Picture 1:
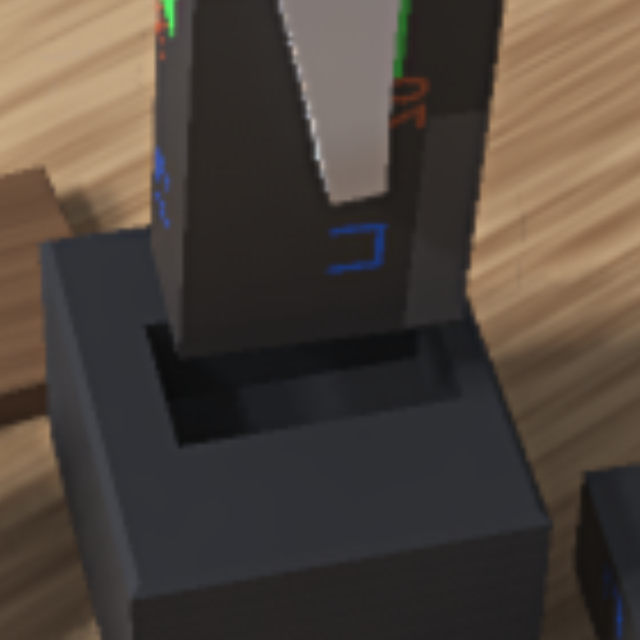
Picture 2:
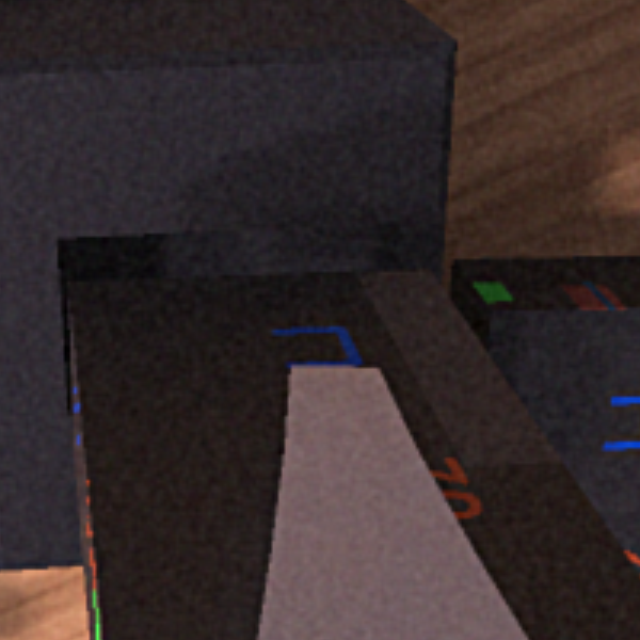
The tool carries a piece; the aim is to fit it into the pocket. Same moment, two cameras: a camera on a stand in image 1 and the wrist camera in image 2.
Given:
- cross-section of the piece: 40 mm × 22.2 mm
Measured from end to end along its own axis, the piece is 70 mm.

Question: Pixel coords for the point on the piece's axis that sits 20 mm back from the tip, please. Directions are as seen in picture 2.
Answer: (277, 453)

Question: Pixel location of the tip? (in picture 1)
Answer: (305, 281)

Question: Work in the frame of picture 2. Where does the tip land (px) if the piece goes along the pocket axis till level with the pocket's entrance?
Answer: (232, 313)

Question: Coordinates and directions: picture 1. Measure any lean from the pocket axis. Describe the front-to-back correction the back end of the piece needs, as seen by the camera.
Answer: Leaning away from the camera

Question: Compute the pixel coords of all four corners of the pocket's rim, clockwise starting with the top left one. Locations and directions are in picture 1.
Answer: (144, 325), (422, 279), (464, 397), (178, 447)

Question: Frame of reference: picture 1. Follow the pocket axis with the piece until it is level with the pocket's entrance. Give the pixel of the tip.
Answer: (303, 355)

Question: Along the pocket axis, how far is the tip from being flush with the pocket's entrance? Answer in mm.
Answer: 15.4 mm

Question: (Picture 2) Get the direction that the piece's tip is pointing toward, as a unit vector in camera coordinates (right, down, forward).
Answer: [-0.12, -0.48, 0.87]

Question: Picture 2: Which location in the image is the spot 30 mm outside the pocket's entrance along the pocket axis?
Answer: (262, 431)

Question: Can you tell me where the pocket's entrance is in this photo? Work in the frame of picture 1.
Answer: (303, 361)

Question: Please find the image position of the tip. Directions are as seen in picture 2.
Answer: (247, 364)

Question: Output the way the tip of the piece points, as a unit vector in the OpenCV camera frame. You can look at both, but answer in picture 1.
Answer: [-0.06, 0.68, 0.73]

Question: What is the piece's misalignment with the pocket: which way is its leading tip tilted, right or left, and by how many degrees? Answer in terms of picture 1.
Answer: Left, 2 degrees

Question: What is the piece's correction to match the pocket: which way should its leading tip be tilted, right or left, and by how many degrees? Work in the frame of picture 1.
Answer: Right, 2 degrees

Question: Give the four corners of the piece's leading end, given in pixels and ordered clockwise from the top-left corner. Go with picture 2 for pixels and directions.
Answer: (67, 280), (428, 267), (411, 440), (74, 457)

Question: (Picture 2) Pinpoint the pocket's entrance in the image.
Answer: (230, 321)

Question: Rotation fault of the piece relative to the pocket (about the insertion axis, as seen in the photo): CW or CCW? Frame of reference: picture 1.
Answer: CW

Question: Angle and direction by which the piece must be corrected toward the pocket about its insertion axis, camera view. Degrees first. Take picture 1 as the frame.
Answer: 2° counterclockwise
